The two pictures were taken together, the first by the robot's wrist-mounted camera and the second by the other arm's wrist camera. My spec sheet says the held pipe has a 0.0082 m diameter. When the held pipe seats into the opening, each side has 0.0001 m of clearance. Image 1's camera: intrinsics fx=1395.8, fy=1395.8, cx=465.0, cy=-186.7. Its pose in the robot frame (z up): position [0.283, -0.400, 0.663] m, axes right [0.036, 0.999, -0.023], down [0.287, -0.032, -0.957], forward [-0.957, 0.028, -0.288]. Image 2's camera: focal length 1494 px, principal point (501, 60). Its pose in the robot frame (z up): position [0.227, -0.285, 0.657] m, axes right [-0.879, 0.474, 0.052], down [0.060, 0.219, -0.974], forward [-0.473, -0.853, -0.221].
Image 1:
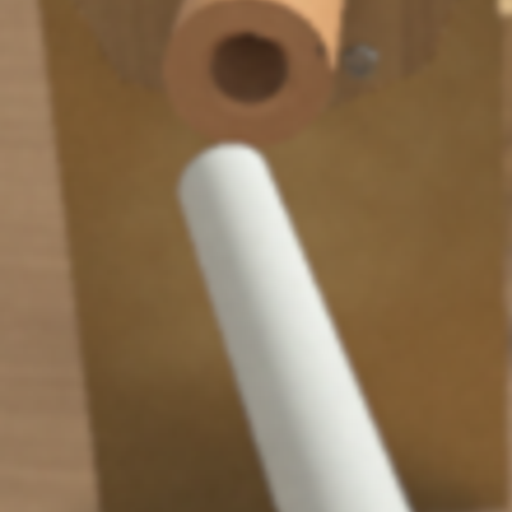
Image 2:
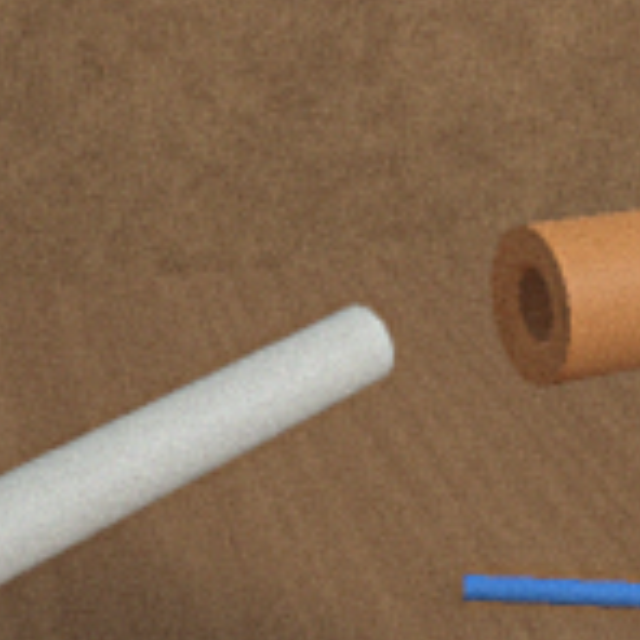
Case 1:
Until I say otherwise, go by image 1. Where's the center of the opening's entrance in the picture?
(248, 73)

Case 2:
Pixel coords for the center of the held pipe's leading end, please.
(223, 183)

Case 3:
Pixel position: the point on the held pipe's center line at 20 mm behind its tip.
(277, 331)

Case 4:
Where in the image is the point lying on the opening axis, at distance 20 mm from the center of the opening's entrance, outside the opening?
(224, 173)

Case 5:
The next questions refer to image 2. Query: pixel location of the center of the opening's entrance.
(529, 305)

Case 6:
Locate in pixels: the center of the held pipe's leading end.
(366, 342)

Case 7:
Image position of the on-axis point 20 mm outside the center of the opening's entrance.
(363, 331)

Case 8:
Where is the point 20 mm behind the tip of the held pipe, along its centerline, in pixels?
(212, 420)

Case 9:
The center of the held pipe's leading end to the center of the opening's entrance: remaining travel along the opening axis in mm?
20 mm

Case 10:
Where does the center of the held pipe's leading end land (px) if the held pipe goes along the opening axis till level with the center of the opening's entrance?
(527, 316)

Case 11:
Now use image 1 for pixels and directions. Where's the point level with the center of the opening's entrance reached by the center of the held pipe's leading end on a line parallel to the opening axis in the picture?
(247, 84)

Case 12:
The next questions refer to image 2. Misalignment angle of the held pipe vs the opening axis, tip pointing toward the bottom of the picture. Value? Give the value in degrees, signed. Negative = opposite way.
-15

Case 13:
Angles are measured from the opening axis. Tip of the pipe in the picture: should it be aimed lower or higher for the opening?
lower

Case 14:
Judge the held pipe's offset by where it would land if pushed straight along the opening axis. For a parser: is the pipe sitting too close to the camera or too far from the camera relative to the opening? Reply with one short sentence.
It is too far from the camera.

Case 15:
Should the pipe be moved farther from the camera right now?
No

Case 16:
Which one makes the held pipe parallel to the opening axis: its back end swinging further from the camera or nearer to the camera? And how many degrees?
Further, 15°

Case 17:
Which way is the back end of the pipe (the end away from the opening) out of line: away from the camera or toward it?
Toward it
